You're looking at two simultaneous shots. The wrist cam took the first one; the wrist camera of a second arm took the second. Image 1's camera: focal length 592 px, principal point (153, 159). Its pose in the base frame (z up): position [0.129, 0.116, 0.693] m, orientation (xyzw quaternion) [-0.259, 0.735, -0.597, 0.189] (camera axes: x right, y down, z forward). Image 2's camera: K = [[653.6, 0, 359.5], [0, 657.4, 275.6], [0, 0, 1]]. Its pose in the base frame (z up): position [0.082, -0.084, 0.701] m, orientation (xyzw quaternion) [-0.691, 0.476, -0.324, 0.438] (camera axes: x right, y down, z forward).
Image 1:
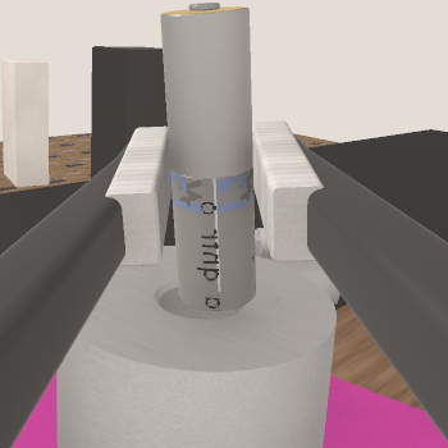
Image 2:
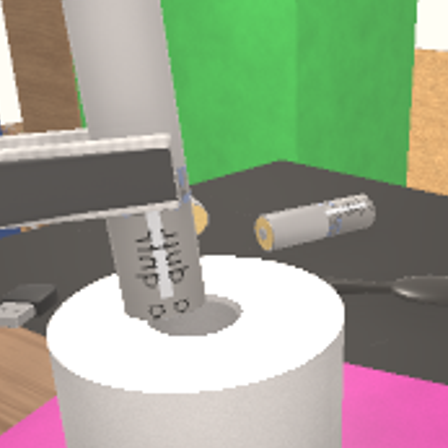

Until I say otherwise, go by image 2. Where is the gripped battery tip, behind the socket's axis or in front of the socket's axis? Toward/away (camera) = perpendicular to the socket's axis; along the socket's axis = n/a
In front

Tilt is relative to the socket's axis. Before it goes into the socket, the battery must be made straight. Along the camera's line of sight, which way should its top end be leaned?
Toward the camera

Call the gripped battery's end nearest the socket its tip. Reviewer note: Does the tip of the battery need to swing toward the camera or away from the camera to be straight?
The tip needs to swing 6° away from the camera.

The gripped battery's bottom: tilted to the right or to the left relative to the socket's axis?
Right

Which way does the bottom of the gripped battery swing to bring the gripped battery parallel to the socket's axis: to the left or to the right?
Left
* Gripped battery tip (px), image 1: (217, 291)
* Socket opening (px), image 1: (199, 297)
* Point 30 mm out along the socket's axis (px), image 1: (205, 181)
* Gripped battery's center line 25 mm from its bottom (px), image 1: (212, 192)
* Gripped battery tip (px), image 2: (166, 305)
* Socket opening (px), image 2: (195, 314)
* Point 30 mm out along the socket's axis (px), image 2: (185, 192)
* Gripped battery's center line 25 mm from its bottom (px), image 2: (147, 197)
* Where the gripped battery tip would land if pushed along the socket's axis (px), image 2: (168, 323)
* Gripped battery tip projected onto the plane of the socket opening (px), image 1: (216, 310)
